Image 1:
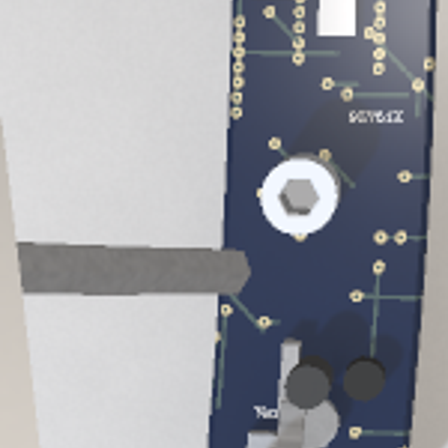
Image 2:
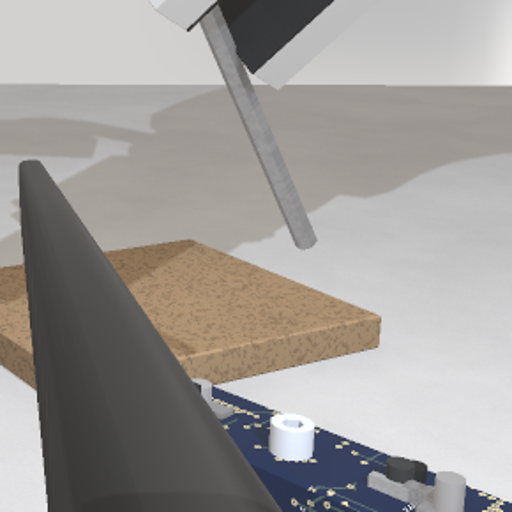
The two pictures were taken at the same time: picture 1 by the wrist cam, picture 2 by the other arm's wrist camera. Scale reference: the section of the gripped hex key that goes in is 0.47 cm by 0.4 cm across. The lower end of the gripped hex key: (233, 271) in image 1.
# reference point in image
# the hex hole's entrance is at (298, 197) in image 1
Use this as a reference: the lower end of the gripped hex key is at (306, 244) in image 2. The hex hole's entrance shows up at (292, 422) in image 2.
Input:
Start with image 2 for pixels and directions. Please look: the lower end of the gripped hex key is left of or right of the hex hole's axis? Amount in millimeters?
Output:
Right, 0.4 mm
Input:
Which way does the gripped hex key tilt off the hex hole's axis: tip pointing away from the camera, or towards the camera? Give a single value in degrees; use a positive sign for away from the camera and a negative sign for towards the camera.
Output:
21.3
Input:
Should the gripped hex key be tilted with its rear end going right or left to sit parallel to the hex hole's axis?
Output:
Right
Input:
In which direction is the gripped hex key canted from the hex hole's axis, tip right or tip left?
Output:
Right
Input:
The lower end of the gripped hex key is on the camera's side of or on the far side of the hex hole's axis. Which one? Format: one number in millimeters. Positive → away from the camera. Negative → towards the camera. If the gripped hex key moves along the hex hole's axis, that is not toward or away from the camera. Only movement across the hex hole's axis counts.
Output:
-2.6
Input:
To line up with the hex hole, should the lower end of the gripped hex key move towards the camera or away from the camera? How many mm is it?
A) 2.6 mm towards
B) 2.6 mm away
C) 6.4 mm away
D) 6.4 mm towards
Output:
B
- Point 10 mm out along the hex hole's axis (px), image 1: (290, 208)
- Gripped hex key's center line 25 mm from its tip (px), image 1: (48, 268)
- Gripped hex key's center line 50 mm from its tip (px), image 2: (219, 39)
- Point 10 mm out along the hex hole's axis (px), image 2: (295, 379)
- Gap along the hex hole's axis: 40.9 mm
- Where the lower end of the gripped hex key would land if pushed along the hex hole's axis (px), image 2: (294, 427)
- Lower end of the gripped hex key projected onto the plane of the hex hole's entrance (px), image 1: (281, 210)
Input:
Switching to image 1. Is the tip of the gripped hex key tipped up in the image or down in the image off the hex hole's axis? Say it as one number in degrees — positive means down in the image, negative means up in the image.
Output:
8.9
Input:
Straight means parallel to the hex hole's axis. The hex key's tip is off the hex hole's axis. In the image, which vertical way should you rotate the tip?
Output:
Up
